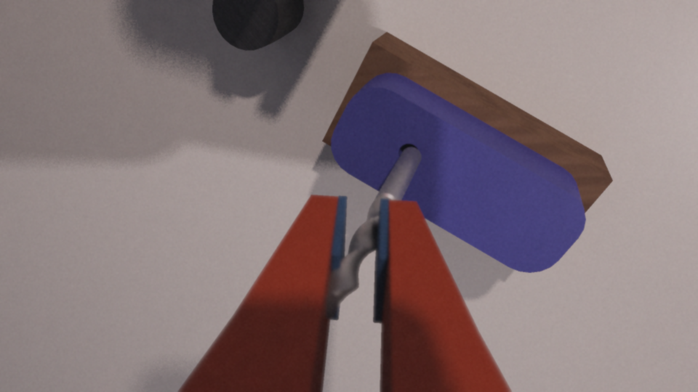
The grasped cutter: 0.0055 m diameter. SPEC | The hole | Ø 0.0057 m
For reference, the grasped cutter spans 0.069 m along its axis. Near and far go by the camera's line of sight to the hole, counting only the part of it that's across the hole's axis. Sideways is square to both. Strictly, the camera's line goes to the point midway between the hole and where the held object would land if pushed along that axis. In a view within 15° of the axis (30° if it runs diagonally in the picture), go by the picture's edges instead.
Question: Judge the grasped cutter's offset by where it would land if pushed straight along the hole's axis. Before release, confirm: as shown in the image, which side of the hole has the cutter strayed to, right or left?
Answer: Right
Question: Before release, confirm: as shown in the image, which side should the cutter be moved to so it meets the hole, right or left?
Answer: Left
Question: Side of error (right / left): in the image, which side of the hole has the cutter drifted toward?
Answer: Right
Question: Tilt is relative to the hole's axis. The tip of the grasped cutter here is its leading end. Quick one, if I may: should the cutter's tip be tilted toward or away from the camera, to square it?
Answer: Away
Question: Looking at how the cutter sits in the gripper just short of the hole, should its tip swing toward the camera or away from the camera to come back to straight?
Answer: Its tip should swing 2° away from the camera.
